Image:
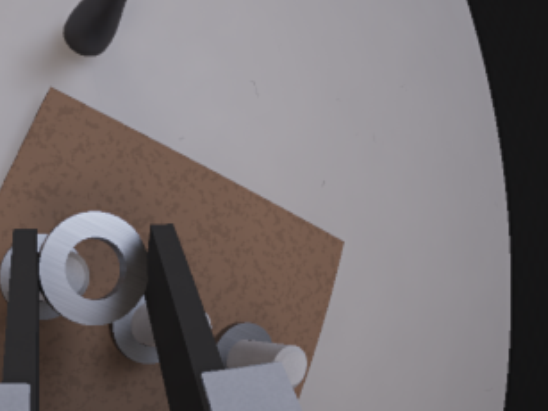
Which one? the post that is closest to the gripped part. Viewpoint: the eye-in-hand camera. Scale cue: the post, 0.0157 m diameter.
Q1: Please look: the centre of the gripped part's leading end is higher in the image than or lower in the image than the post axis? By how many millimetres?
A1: 2 mm higher
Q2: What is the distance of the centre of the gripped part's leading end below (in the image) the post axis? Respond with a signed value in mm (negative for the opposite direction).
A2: -2
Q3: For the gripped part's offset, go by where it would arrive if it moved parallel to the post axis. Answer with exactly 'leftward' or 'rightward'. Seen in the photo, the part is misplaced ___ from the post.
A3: rightward
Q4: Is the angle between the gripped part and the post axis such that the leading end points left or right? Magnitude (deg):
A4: 0°
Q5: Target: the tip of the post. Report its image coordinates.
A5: (64, 276)
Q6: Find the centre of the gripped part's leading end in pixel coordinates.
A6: (90, 269)
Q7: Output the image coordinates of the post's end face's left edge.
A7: (44, 276)
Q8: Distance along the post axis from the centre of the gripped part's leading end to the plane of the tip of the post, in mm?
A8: Unclear when looking along the axis: about 5 to 20 mm. A look from the side would help.
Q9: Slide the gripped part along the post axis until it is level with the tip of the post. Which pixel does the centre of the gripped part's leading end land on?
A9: (80, 269)
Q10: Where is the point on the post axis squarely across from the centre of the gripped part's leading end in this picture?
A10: (73, 276)
